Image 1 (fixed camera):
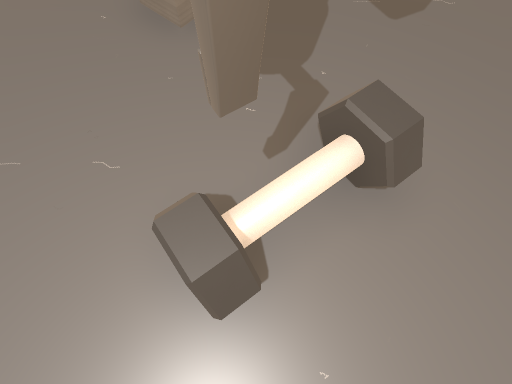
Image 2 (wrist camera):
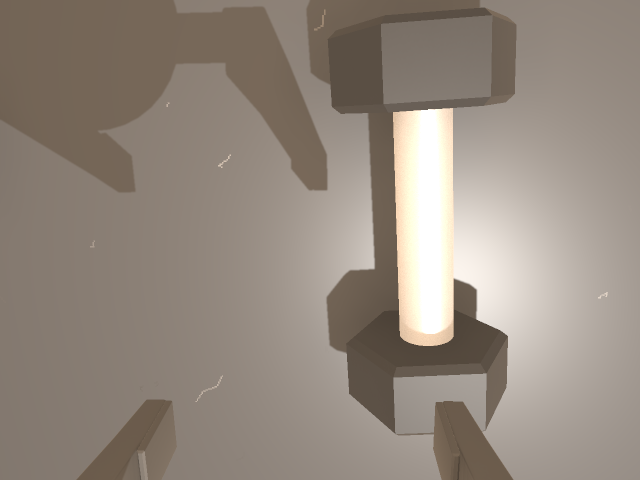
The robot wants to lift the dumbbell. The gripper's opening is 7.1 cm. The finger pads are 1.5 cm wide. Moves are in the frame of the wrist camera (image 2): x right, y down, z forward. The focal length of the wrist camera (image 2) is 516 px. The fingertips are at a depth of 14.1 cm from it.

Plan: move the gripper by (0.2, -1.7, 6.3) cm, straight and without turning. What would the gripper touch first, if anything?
Nothing

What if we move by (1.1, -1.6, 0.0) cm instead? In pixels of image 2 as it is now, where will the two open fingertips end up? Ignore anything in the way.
(213, 365) and (473, 366)

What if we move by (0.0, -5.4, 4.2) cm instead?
(208, 230) and (407, 229)
